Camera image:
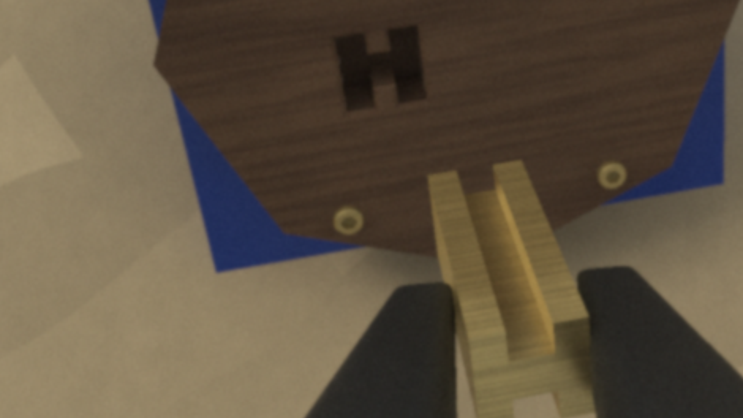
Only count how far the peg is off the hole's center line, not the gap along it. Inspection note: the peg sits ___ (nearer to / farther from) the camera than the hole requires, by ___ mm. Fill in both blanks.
Farther from, 4.0 mm
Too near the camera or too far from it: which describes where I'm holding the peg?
Too far from it.
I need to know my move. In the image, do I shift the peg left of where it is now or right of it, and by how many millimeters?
Left of it, 8.6 mm
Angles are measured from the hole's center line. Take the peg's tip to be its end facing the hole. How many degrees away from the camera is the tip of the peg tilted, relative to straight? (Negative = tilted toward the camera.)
2.4°
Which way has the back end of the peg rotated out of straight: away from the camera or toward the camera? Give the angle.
Toward the camera, 2.4°
